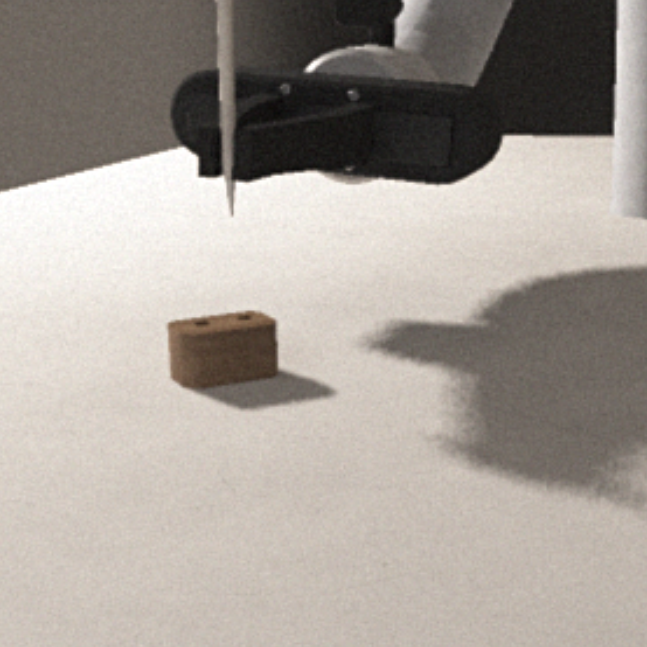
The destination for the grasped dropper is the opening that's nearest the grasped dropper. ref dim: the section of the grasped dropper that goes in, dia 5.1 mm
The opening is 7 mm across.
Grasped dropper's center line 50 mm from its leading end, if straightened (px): x=226, y=91
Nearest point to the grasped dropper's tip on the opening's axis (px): x=241, y=215
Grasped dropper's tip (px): x=231, y=216
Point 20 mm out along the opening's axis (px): x=243, y=270
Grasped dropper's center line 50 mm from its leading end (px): x=227, y=90
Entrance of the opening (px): x=245, y=317
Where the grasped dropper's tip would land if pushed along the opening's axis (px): x=235, y=319
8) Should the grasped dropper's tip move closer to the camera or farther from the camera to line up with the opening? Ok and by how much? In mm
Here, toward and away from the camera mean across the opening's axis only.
Unclear from this view: probably between 4 mm closer and 13 mm farther. I'd look again from closer, or from another side.
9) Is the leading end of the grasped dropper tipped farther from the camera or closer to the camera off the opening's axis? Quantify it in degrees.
Closer, 3 deg
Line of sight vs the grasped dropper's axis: 84 deg
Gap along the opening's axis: 43 mm
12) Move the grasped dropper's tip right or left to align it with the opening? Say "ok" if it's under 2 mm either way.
Right
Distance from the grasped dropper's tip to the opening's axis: 5 mm
